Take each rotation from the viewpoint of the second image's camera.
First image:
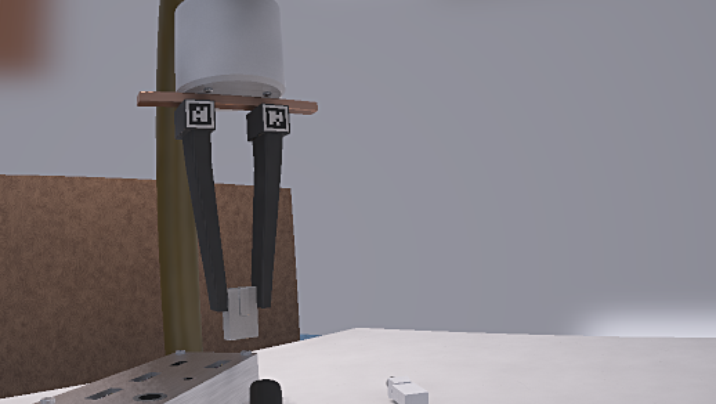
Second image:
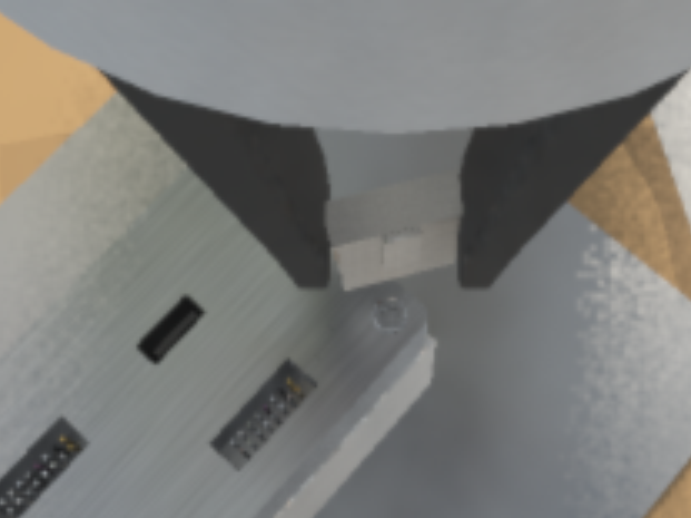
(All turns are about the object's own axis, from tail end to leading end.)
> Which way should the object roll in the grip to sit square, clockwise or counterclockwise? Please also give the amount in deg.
14.9° clockwise
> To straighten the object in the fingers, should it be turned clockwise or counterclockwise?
Clockwise
